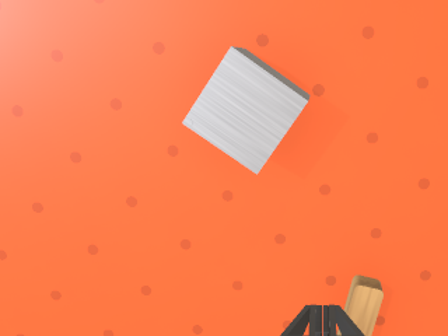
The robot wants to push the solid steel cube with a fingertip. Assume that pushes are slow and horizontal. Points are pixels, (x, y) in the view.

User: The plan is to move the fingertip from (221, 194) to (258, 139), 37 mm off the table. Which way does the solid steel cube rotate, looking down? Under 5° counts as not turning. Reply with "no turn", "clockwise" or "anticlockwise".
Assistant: anticlockwise
